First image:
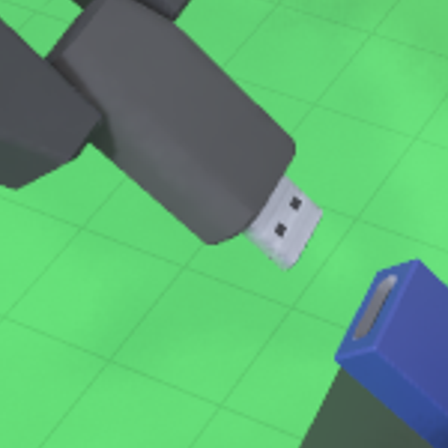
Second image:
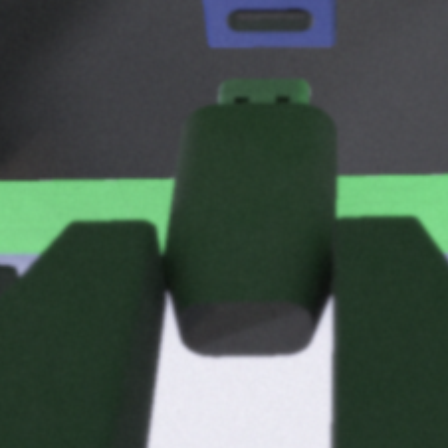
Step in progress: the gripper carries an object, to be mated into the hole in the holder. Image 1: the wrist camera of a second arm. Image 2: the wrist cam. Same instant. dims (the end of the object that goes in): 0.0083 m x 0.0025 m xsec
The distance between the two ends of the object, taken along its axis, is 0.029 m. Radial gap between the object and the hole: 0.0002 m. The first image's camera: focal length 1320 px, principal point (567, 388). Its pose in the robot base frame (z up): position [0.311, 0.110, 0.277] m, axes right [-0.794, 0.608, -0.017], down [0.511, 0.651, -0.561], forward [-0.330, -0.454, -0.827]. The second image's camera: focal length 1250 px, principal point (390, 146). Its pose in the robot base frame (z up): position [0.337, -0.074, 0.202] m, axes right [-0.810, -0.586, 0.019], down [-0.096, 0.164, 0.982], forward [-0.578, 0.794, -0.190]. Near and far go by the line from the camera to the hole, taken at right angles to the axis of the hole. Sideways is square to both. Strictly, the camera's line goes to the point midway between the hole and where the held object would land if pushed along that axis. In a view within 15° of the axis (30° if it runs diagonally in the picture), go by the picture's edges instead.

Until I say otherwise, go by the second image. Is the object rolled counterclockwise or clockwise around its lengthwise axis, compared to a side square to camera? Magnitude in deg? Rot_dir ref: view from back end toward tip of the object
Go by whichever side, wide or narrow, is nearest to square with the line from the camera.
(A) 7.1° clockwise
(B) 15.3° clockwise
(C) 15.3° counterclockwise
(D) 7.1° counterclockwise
D
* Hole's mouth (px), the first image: (374, 307)
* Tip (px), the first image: (303, 241)
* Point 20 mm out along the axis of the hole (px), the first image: (236, 178)
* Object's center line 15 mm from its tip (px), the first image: (192, 138)
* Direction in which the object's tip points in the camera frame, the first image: [0.60, 0.59, 0.54]
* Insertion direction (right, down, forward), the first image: [0.60, 0.59, 0.54]
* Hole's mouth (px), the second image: (270, 20)
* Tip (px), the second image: (264, 87)
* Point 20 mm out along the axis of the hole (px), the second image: (259, 155)
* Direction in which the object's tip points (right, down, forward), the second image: [-0.03, -0.66, 0.75]
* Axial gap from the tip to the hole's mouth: 11 mm
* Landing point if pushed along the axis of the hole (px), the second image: (270, 20)
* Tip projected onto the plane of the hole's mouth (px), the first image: (374, 307)
